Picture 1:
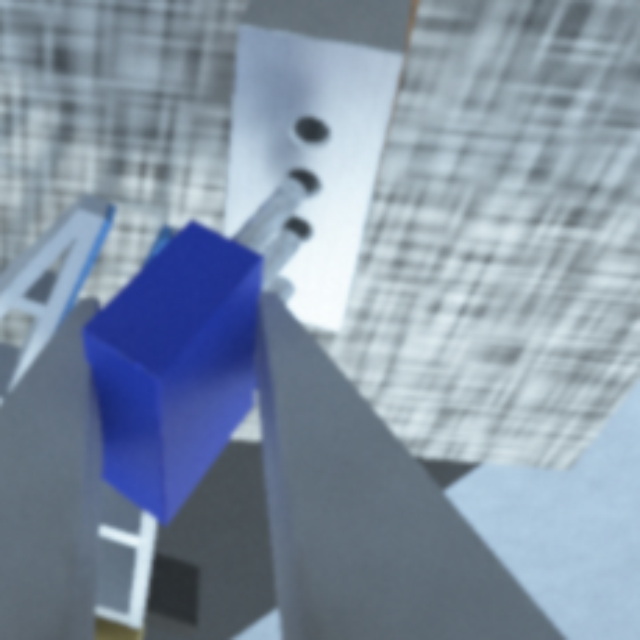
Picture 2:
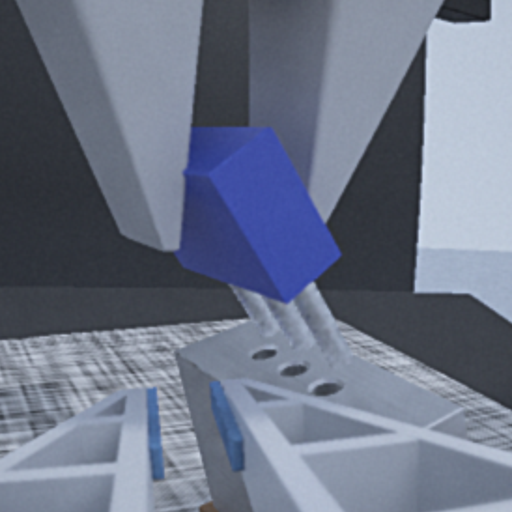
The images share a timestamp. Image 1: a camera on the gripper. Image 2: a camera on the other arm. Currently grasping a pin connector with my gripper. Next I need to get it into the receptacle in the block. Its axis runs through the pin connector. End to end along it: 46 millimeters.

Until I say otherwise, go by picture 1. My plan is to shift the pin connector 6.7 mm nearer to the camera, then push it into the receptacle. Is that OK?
No. Swing the pin connector's rear end 20° to the right, pivoting on its leading end. Roll it 3° clockwise, as seen from its rear end. Then make that move, and guide it straight in.

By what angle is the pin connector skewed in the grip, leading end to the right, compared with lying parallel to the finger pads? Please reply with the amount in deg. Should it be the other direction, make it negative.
37
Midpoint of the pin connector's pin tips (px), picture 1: [289, 240]
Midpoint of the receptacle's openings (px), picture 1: [302, 183]
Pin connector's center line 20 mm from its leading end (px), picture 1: [227, 313]
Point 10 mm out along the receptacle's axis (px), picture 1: [292, 222]
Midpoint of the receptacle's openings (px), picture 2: [293, 368]
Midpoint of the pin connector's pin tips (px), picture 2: [304, 343]
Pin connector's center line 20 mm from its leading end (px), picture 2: [257, 265]
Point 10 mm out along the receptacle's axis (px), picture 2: [285, 324]
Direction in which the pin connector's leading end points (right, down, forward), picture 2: [0.51, 0.73, 0.46]
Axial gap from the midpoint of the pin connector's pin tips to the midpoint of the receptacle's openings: 7.8 mm
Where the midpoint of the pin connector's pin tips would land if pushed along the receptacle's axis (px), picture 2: [310, 378]
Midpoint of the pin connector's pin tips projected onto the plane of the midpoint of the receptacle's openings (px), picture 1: [297, 209]

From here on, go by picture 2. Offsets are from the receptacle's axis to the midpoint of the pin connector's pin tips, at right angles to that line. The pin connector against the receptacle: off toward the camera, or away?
toward the camera

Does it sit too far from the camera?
No.

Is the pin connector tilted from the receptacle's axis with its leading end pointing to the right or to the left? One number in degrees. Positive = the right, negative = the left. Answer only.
17

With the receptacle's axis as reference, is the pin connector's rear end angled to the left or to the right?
Left
